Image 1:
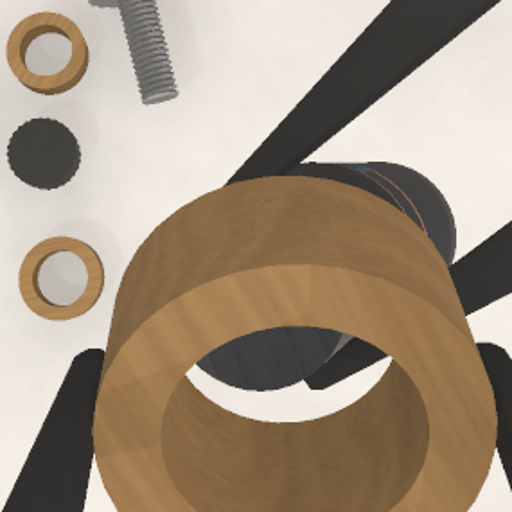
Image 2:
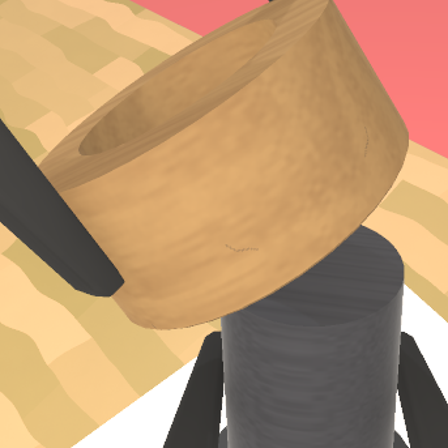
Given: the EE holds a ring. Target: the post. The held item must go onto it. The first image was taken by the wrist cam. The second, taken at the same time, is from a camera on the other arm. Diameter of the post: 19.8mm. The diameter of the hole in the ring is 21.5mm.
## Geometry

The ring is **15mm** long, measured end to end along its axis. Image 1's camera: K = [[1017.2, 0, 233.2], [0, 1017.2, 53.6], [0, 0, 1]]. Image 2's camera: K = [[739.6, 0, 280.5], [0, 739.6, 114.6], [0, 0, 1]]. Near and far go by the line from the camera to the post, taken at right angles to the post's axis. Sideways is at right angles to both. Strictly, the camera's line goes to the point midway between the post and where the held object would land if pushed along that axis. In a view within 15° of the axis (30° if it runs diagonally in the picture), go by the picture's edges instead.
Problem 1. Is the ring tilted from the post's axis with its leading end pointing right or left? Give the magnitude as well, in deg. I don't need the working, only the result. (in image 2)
right, 30°
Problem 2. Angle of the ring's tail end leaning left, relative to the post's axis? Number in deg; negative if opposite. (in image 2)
+30
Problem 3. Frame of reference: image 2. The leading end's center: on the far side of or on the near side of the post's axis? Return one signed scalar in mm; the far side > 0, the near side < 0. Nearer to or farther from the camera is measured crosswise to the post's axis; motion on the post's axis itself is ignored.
-3.1
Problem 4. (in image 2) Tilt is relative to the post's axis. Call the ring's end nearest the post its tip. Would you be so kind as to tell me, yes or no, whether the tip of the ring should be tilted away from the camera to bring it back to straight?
Yes
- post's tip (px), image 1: (254, 293)
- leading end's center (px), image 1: (285, 329)
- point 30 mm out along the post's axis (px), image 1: (149, 340)
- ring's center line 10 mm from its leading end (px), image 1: (291, 399)
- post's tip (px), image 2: (310, 264)
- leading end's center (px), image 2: (262, 208)
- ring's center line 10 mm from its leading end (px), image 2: (206, 126)
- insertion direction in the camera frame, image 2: [0.01, 0.91, 0.41]
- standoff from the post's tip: 8.9 mm
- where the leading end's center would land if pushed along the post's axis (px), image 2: (264, 283)
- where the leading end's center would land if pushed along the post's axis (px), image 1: (306, 315)
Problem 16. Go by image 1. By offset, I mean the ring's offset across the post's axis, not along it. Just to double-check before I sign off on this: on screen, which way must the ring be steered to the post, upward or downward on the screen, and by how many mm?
Upward, 4.4 mm
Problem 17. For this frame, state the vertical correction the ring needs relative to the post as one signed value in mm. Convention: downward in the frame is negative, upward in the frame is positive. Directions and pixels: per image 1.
+4.4 mm
